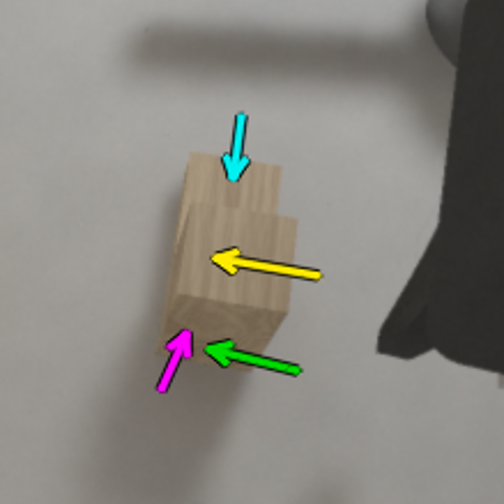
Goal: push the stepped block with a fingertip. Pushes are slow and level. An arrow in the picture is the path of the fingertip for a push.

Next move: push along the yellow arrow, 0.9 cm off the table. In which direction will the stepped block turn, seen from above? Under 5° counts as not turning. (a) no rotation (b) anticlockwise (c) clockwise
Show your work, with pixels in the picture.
The push goes from [317, 275] to [216, 258].
In the picture, it goes mostly left.
The center of mass is at [223, 269]. Projected to the push's height, it's at [216, 285].
The push's line passes above the center of mass.
Pushing left, above the center of mass, turns it counterclockwise.
Answer: b
